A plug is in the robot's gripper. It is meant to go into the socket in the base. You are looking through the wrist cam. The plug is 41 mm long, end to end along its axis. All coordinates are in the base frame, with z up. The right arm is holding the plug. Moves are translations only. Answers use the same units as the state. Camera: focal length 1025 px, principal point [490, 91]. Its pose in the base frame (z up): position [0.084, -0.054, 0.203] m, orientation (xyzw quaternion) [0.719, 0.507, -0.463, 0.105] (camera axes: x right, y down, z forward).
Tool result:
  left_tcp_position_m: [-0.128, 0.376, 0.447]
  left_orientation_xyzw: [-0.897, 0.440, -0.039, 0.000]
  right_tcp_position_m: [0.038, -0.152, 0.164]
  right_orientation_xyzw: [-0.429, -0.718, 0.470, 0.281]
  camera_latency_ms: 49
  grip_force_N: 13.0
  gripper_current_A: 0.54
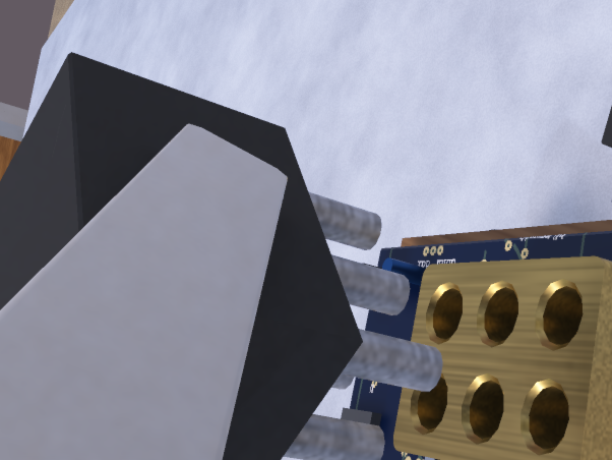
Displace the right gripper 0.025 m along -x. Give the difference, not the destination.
[-0.025, 0.000, 0.000]
